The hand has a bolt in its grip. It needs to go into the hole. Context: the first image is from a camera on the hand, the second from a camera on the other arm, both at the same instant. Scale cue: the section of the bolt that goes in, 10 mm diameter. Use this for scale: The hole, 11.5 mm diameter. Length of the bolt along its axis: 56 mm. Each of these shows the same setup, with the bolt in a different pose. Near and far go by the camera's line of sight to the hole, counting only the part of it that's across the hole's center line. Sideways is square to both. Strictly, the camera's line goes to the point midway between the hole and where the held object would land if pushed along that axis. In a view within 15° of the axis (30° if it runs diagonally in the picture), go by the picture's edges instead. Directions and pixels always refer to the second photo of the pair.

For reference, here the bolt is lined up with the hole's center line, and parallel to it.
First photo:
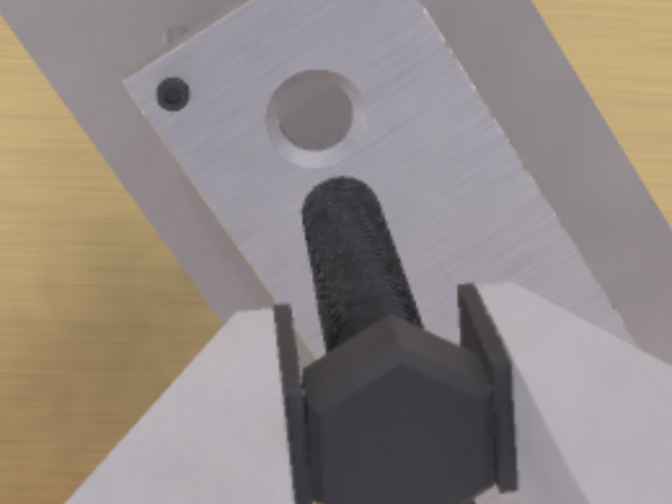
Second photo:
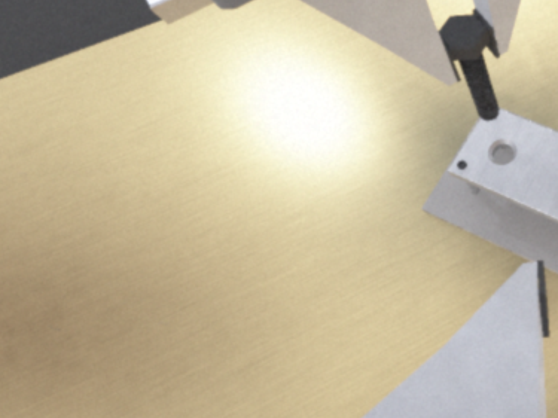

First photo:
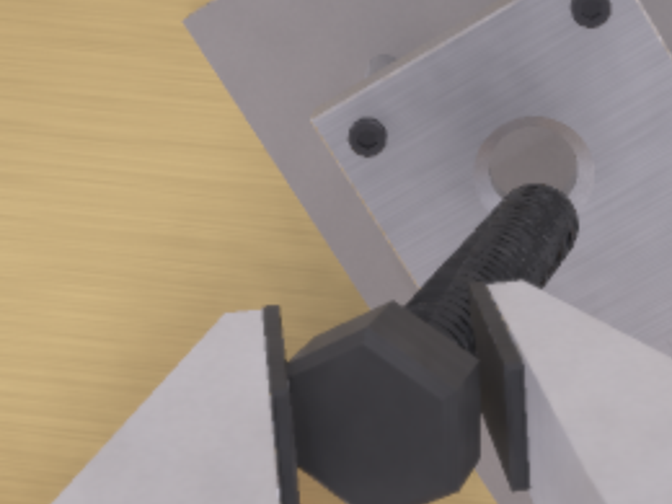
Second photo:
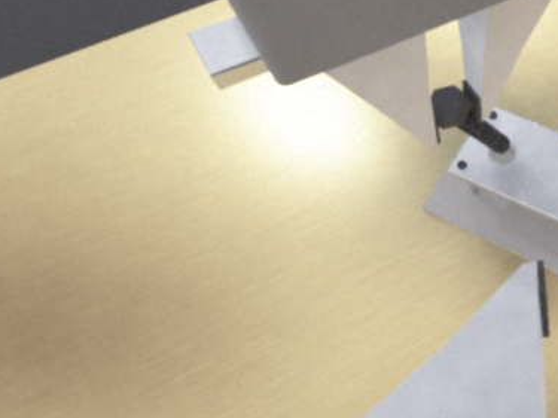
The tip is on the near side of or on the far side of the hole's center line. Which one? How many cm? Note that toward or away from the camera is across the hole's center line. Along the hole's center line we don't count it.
near side, 0.2 cm
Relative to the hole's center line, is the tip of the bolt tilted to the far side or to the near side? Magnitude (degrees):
far side, 4 degrees
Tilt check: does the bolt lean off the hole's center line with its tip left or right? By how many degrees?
right, 17 degrees

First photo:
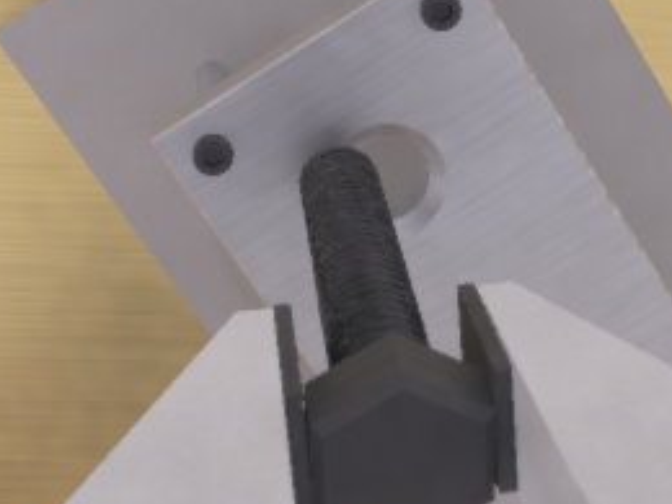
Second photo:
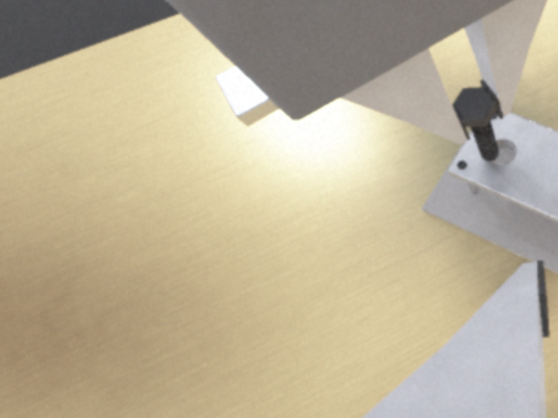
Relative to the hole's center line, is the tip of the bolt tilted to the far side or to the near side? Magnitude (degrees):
far side, 5 degrees
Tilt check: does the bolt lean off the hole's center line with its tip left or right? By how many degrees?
left, 1 degree

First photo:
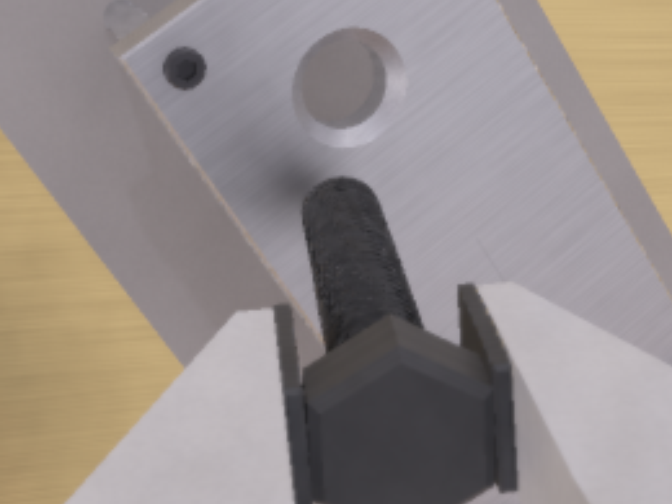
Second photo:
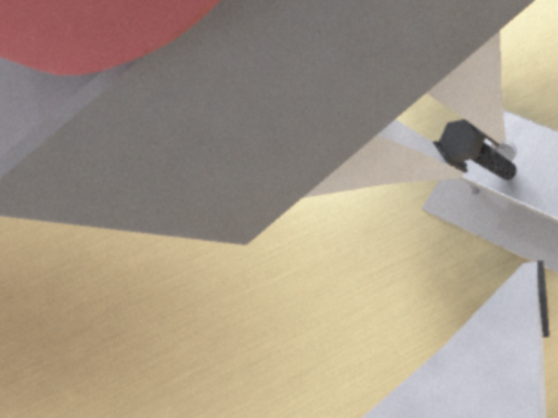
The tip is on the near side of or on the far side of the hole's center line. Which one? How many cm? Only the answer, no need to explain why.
near side, 1.4 cm
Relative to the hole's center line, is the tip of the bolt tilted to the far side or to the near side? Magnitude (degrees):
far side, 5 degrees
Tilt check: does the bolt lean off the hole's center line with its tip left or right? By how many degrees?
right, 15 degrees

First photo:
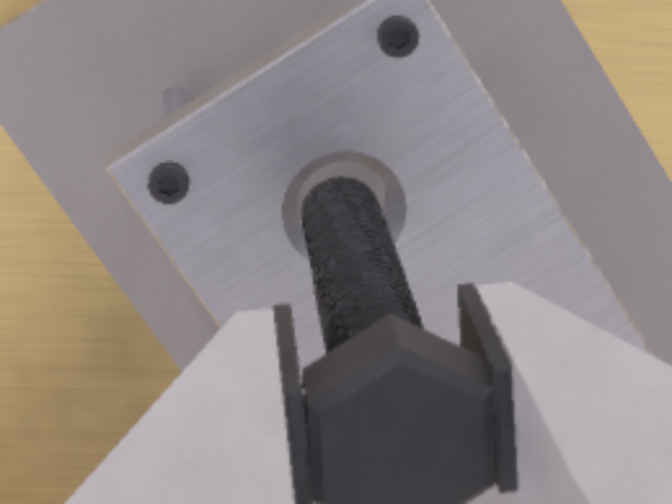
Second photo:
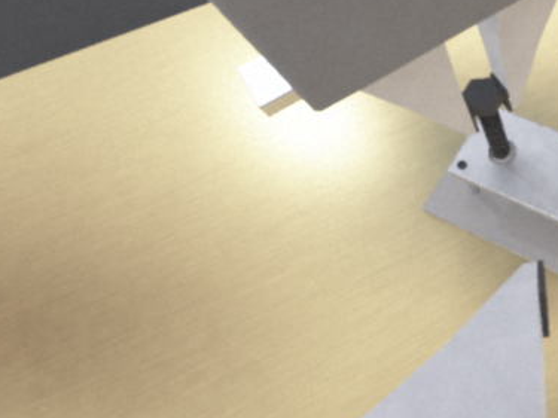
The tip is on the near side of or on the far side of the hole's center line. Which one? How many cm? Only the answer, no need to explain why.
0.0 cm
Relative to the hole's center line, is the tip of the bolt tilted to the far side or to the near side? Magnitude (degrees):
0 degrees
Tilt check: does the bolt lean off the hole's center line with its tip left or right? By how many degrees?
0 degrees

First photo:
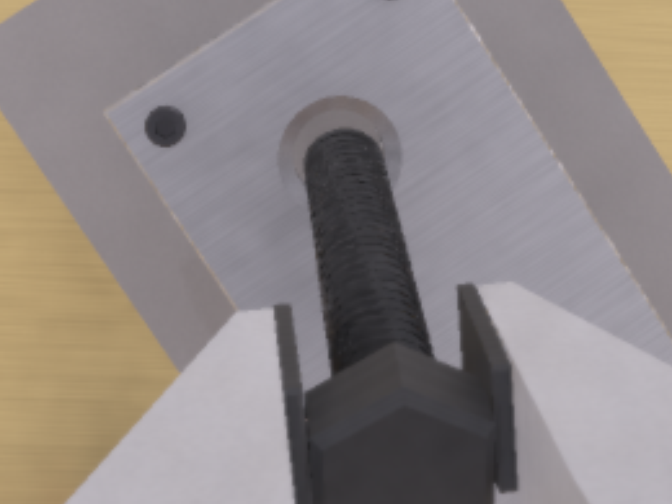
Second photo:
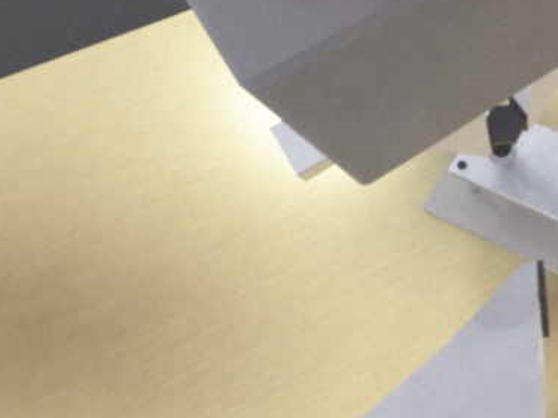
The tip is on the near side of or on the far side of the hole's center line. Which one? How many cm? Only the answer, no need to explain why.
0.0 cm
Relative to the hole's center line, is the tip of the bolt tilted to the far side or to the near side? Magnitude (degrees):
far side, 18 degrees
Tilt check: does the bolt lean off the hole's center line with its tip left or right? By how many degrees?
left, 5 degrees
